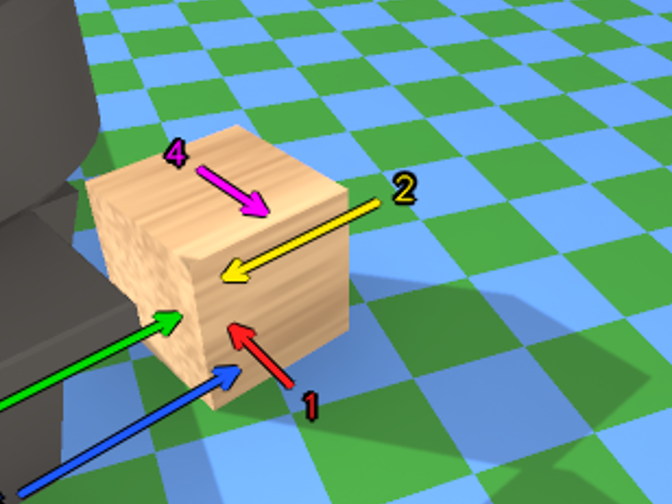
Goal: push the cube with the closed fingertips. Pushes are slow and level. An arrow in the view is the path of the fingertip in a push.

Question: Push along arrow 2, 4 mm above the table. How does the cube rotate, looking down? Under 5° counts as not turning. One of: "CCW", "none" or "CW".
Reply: CCW
